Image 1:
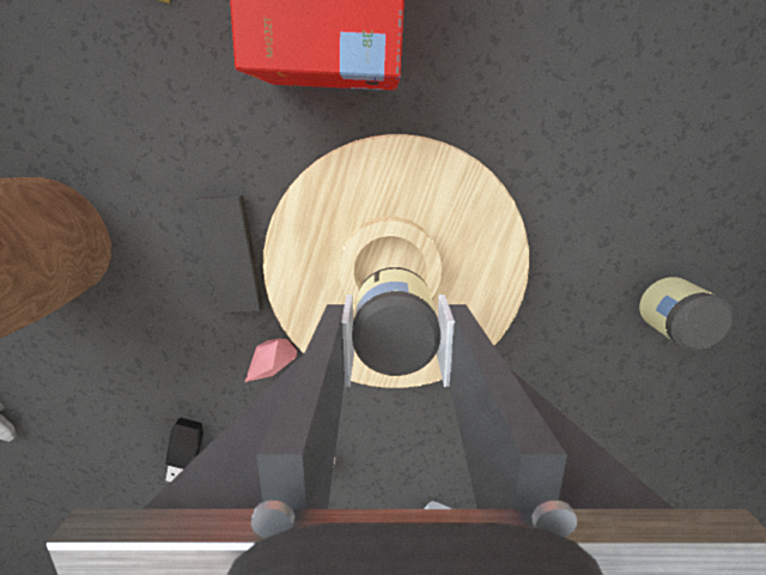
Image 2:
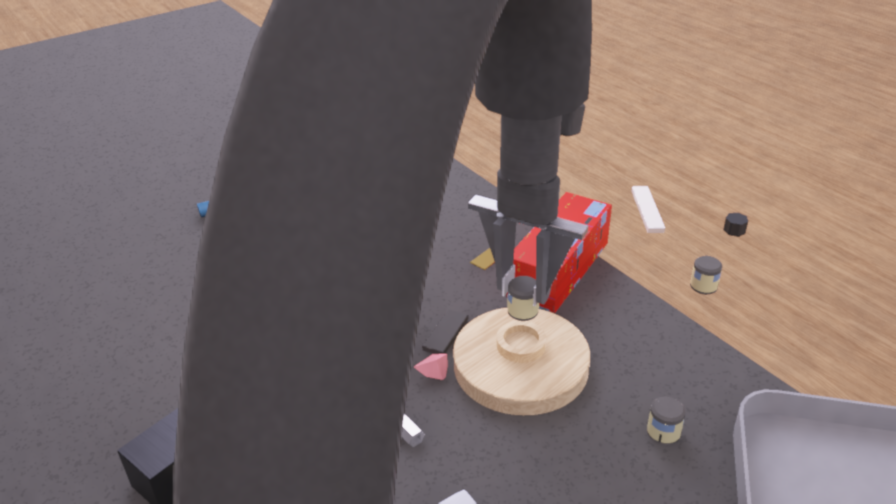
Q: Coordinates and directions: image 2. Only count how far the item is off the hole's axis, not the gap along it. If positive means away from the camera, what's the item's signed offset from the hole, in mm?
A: -1 mm
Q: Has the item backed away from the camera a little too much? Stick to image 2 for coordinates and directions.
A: No
